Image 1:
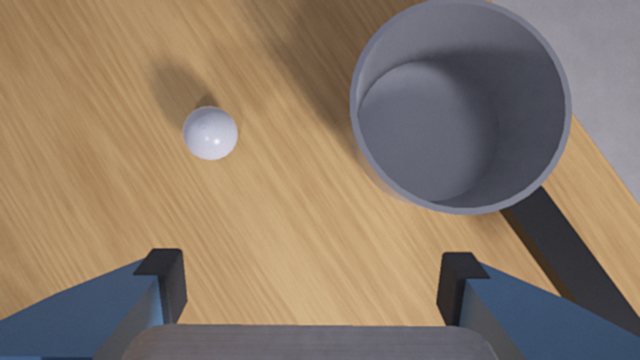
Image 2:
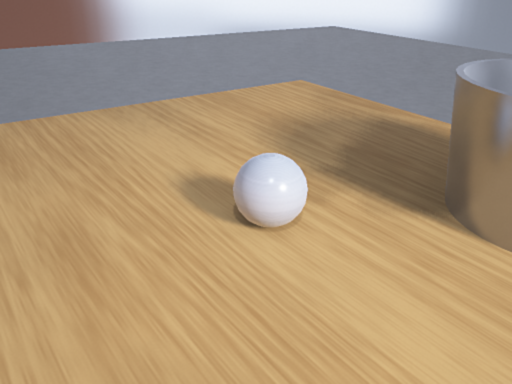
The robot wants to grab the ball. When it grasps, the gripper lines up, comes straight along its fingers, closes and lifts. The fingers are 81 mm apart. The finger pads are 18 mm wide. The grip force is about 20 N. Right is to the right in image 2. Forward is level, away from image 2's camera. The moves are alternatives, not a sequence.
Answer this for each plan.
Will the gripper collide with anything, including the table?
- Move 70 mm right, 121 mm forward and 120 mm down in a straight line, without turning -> Yes
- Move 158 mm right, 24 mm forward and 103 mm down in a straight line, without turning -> Yes
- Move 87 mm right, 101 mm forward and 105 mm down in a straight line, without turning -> Yes
